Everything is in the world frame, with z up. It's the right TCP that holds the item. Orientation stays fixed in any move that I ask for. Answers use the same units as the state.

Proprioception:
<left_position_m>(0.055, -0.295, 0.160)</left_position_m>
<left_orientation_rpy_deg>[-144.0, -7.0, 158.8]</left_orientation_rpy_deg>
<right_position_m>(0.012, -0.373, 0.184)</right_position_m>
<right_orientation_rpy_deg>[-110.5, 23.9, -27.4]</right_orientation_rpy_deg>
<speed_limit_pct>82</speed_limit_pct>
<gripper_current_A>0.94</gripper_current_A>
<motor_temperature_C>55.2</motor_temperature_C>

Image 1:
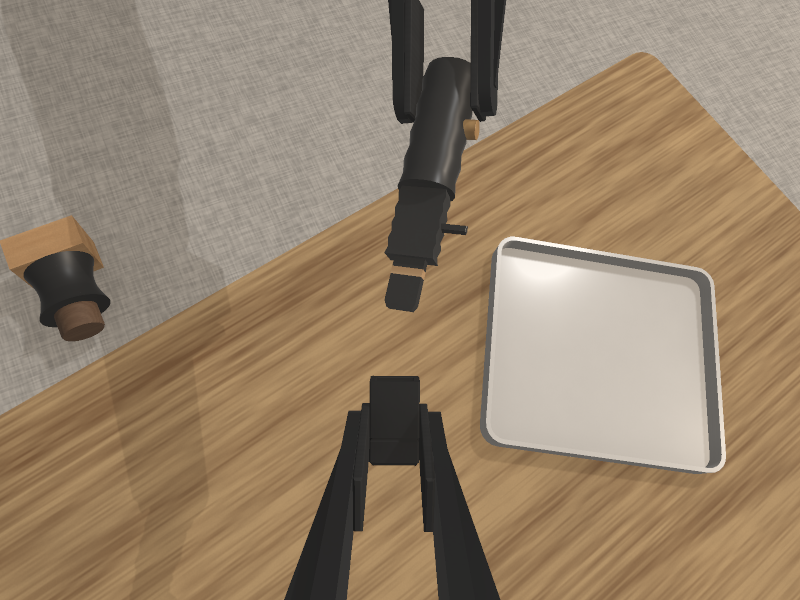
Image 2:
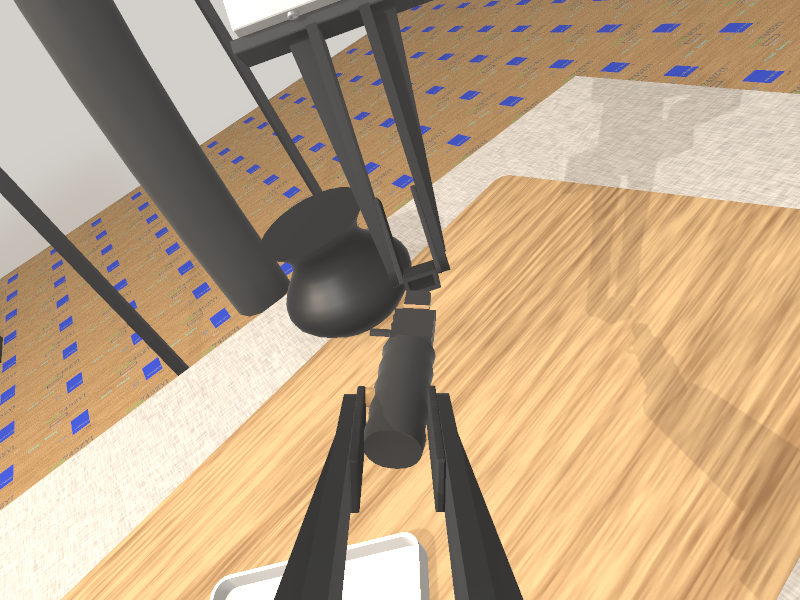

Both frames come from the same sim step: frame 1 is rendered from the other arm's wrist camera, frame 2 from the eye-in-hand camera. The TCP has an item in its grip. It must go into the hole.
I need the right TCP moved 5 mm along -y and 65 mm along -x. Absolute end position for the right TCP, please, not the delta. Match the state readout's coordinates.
(-0.053, -0.378, 0.184)
